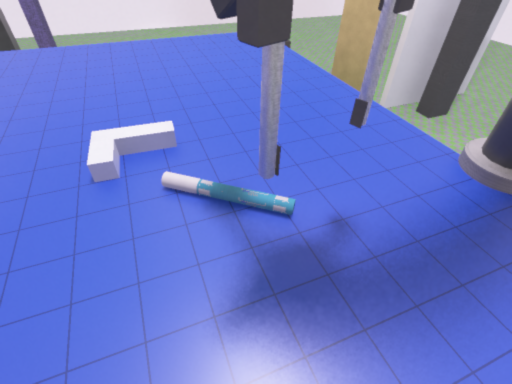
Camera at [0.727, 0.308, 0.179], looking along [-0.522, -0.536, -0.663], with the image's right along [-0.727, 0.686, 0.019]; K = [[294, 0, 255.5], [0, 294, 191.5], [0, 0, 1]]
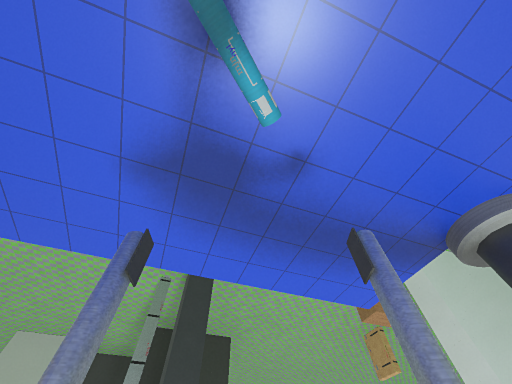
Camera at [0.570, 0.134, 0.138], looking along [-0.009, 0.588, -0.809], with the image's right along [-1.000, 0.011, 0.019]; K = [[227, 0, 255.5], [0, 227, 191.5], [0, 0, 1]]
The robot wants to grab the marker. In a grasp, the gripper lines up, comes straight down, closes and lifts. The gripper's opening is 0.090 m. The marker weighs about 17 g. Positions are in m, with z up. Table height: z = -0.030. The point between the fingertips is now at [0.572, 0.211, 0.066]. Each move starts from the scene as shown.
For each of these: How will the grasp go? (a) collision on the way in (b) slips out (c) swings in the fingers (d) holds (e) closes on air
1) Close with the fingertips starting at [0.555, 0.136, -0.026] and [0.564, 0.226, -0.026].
b
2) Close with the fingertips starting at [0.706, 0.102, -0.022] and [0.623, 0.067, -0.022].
a
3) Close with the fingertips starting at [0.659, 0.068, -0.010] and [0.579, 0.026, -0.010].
e
